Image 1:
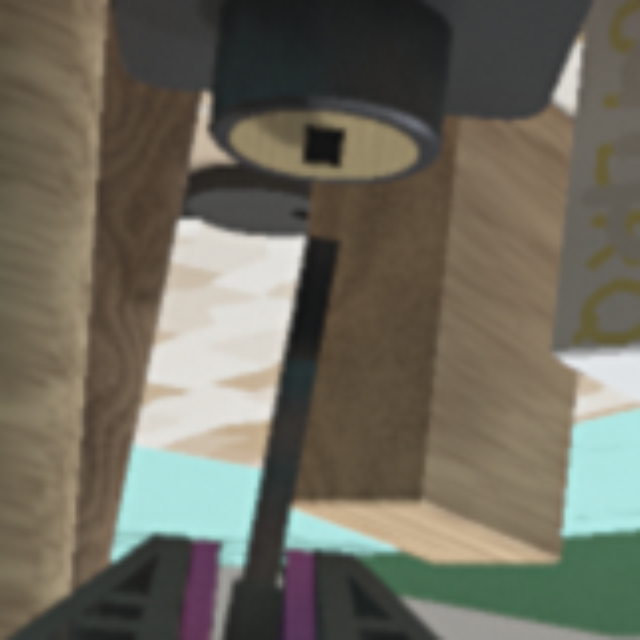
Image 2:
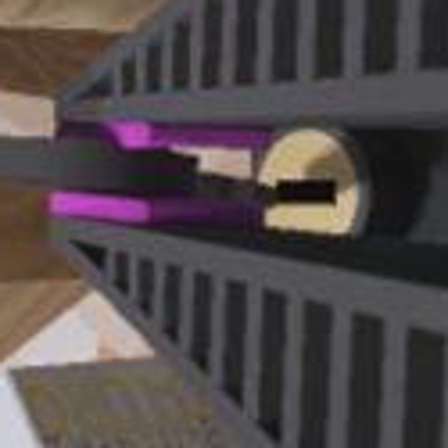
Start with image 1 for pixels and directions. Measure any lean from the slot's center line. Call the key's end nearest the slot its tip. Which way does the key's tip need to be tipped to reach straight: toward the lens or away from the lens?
Toward the lens, by 13°.
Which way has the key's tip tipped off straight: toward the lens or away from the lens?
Away from the lens, by 13°.
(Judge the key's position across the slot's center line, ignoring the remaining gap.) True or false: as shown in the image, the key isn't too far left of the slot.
True
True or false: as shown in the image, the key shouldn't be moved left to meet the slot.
False
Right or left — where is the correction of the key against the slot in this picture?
Left
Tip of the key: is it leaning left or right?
Right.
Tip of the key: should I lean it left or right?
Left.
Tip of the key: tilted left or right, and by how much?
Right by 4°
